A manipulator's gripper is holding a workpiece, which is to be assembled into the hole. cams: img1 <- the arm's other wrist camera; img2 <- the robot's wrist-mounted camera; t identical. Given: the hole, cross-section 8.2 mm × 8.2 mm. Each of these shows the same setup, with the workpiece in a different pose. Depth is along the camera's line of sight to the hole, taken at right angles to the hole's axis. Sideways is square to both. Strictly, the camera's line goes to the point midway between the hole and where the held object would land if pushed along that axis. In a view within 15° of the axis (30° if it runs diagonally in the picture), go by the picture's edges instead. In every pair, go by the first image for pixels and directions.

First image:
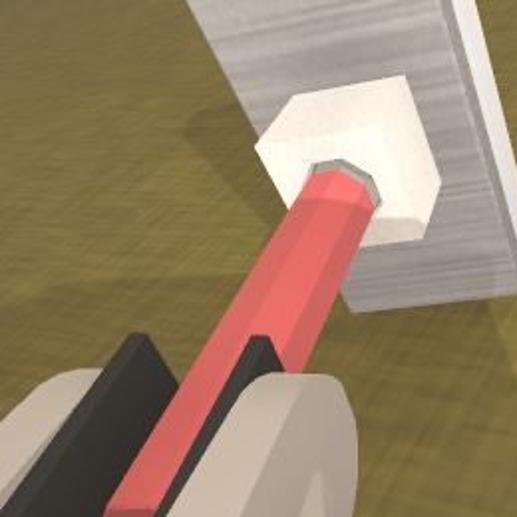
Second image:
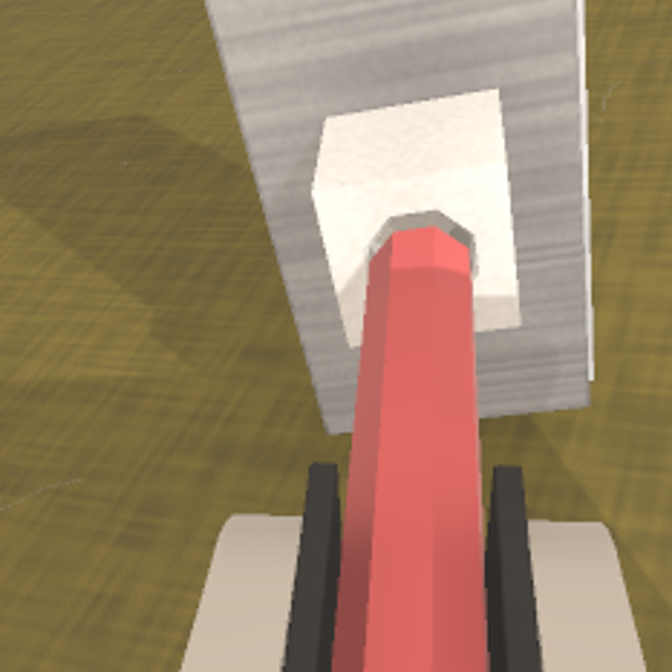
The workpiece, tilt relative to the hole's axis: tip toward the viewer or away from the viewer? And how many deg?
0 degrees

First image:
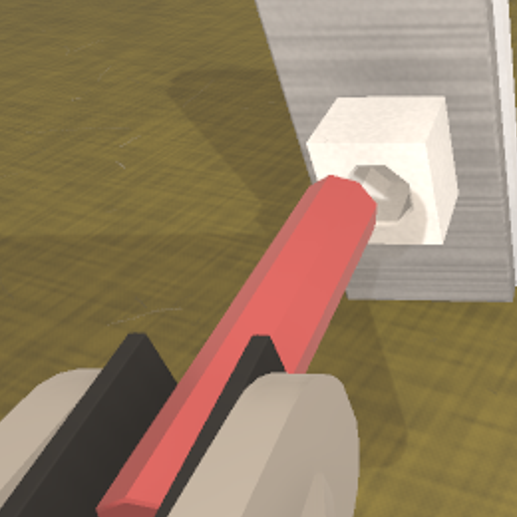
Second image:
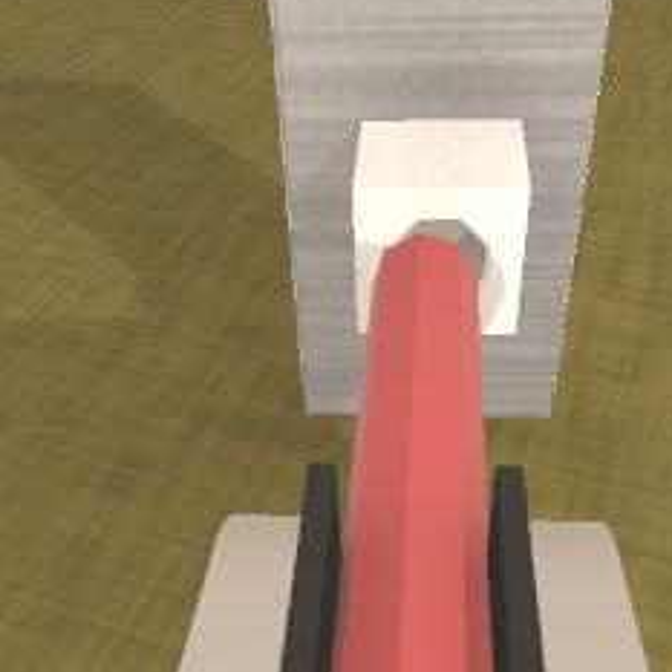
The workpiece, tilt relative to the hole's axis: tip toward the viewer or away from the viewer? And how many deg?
0 degrees
